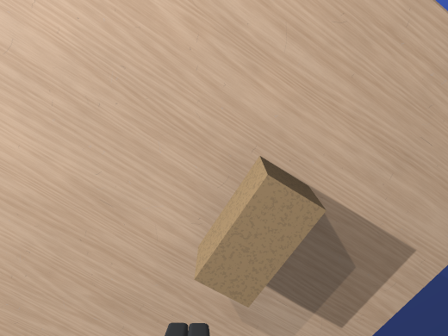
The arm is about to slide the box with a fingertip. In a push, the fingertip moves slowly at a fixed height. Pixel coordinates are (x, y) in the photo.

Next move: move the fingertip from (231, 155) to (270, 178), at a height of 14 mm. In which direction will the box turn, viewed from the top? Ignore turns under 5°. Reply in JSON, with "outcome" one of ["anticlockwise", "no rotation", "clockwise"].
{"outcome": "clockwise"}

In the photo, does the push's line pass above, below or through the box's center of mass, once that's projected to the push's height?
Above it

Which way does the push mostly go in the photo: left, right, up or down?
right
